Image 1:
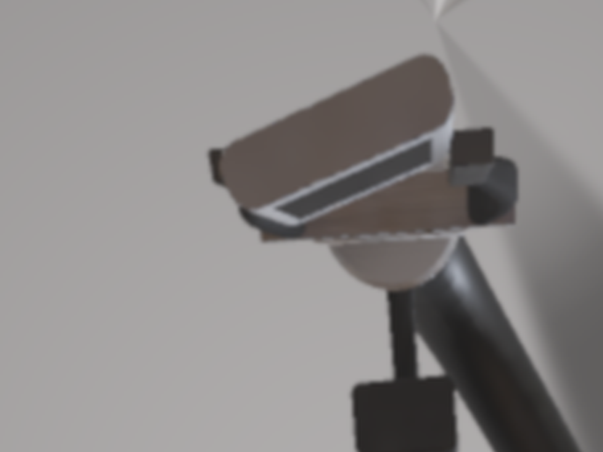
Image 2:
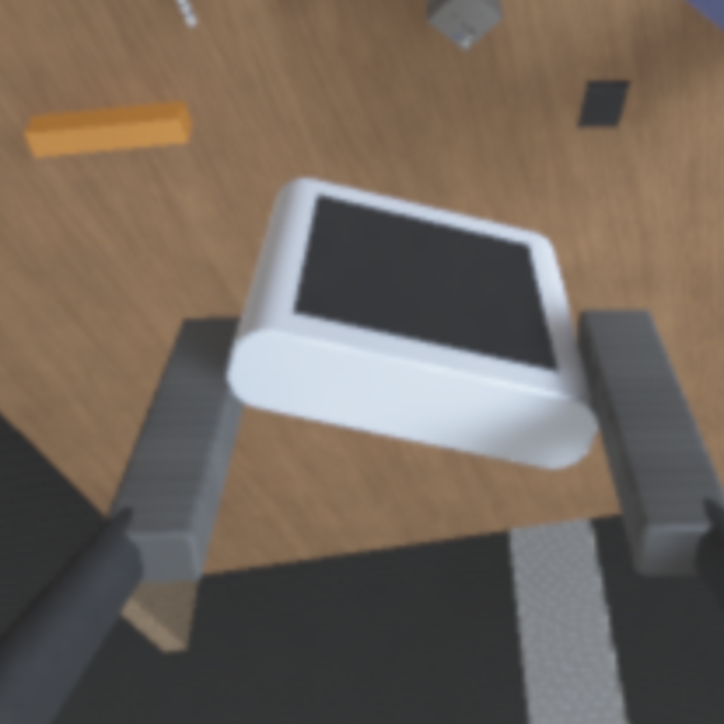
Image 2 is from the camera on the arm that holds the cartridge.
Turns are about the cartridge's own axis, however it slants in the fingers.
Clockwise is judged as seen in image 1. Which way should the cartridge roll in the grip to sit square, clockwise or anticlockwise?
Clockwise

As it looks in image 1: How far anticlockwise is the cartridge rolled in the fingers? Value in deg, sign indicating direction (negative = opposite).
16.7

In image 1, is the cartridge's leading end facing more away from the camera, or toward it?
Toward
